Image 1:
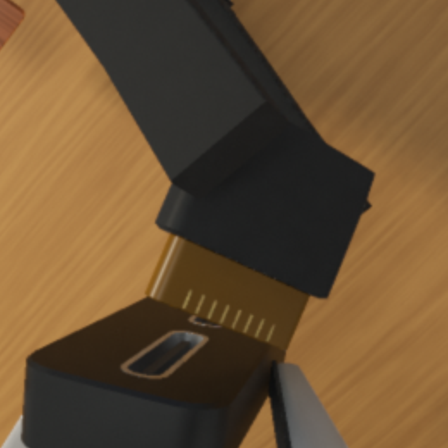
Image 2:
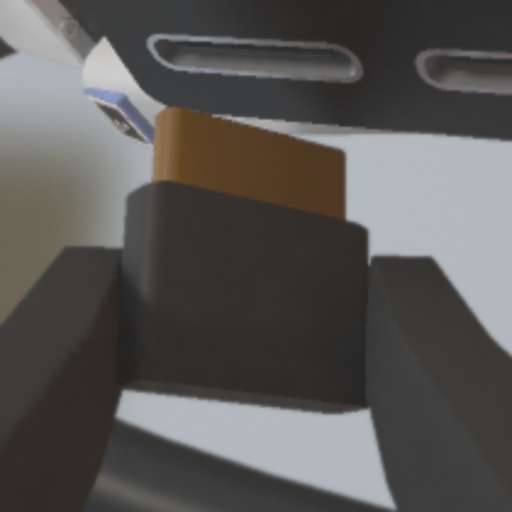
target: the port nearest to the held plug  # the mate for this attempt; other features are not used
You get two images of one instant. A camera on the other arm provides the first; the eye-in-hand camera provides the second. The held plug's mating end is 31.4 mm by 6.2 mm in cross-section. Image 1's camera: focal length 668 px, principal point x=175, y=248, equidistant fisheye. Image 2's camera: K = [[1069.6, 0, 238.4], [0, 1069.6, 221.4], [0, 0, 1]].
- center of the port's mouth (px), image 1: x=168, y=351
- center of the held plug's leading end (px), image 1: x=218, y=323
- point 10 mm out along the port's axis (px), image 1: x=175, y=301
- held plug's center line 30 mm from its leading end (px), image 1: x=280, y=177
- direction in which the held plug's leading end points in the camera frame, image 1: [-0.39, 0.92, -0.02]
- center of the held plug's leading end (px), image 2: x=254, y=134
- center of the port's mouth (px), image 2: x=250, y=57
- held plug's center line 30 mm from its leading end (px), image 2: x=248, y=333
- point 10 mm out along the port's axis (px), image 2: x=228, y=114
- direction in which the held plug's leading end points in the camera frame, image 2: [0.03, -0.95, 0.31]
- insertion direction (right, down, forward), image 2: [0.32, -0.86, 0.40]
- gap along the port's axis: 7.4 mm
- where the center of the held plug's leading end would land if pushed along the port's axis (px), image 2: x=269, y=94
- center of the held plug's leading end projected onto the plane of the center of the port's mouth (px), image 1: x=212, y=361
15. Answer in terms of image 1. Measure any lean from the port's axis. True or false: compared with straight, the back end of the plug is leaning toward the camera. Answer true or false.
false
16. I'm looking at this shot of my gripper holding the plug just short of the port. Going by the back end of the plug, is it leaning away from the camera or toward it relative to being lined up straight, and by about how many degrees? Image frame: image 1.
Away from the camera, 10°
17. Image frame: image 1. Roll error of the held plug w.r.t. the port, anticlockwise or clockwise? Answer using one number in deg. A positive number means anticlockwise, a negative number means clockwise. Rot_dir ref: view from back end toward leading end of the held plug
-52
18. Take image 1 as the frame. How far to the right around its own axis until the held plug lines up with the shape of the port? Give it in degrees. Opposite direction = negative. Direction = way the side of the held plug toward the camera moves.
52
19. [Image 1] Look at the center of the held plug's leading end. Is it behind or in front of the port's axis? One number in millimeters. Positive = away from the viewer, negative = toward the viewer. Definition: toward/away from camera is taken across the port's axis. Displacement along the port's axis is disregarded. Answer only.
-2.2
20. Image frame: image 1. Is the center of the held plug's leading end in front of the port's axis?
yes
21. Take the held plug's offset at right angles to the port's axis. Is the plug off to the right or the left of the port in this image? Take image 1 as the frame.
The right
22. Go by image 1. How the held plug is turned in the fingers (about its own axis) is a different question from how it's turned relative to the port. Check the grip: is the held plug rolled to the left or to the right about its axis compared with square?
left
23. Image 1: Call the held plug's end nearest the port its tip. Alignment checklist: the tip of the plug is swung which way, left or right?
left
